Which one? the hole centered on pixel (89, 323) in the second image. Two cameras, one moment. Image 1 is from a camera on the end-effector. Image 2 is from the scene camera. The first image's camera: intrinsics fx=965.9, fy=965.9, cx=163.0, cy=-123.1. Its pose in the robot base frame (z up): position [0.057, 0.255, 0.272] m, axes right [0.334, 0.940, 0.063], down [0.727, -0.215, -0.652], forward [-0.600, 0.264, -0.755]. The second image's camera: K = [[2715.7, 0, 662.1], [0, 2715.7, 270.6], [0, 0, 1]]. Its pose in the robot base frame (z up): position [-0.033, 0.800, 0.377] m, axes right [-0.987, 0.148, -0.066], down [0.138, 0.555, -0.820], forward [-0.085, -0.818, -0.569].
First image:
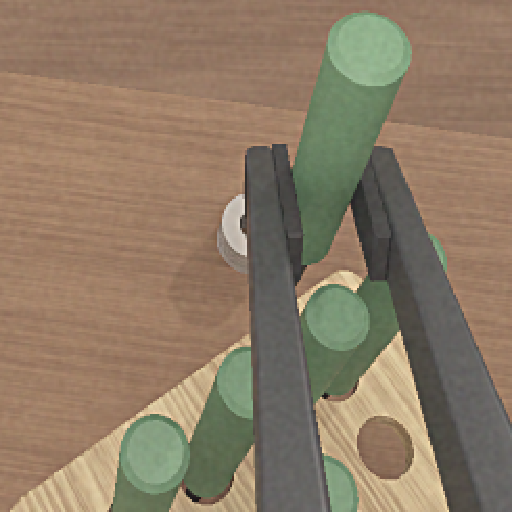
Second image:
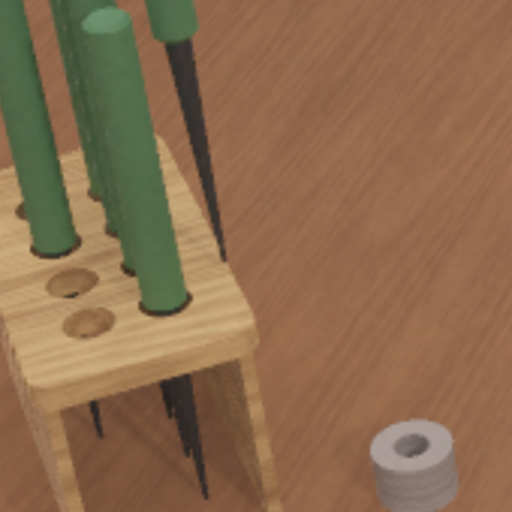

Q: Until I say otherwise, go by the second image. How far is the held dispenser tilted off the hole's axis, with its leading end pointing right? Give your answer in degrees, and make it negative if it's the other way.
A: +1
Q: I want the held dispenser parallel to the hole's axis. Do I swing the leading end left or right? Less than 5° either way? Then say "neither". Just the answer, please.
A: neither
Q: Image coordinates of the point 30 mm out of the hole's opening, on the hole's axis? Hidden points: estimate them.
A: (61, 203)
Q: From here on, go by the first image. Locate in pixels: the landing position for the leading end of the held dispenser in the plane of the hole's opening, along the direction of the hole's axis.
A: (272, 323)
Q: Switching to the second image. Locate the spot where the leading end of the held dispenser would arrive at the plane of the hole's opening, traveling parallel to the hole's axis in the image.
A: (226, 271)
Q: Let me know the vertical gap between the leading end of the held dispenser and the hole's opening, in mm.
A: 3
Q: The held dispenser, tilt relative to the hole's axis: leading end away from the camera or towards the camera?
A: Towards
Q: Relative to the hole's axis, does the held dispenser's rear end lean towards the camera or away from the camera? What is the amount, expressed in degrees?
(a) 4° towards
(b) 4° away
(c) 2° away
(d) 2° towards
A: b
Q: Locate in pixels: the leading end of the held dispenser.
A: (224, 261)
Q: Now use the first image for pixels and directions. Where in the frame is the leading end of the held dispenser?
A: (274, 319)
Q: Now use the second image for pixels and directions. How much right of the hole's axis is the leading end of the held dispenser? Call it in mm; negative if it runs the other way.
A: +30
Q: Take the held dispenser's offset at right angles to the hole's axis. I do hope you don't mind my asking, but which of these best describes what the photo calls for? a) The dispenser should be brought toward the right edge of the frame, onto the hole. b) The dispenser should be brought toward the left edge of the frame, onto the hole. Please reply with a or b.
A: b
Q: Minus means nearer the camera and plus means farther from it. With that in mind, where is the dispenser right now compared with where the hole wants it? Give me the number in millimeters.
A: +9 mm
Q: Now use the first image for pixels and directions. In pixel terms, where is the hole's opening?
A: (385, 447)
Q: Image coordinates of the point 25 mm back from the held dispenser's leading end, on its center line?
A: (285, 285)
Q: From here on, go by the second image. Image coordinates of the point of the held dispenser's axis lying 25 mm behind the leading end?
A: (202, 158)
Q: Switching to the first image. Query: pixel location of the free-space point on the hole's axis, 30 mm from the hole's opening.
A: (425, 412)
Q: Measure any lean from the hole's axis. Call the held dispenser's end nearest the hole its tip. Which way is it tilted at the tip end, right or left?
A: right
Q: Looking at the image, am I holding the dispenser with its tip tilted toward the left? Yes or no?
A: No
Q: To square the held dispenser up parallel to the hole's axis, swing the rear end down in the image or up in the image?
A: Up
